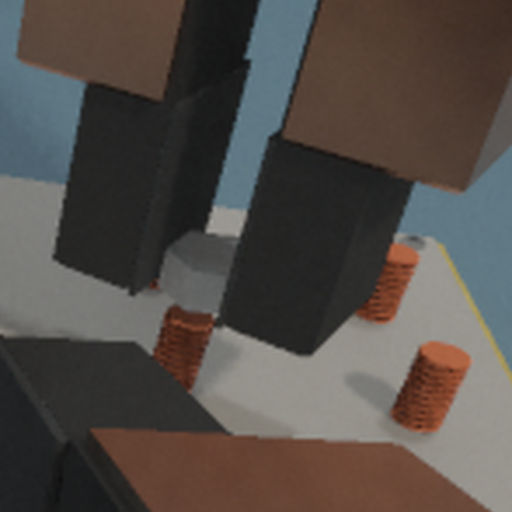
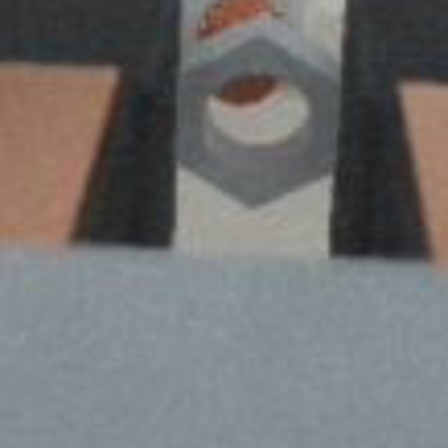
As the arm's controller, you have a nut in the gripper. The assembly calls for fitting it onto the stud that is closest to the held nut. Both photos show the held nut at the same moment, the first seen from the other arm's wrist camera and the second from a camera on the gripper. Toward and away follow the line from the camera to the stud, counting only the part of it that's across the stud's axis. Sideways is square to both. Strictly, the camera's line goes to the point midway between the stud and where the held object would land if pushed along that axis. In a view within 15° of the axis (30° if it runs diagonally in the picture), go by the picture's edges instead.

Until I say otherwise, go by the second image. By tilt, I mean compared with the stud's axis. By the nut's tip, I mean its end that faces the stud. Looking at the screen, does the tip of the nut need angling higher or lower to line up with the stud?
Lower
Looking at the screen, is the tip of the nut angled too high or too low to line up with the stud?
Too high
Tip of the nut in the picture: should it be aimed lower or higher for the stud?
lower
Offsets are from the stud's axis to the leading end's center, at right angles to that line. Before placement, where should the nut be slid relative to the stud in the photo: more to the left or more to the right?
It should be slid more to the left.
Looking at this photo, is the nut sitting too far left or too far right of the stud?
It's sitting too far right.
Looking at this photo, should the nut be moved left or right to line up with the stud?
It should be moved left.
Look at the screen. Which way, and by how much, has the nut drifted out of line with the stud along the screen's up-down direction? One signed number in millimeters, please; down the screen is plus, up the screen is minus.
+2 mm
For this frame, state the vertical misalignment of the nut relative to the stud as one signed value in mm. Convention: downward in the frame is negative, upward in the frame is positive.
-2 mm
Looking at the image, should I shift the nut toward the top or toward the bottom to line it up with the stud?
Shift it toward the top of the image.
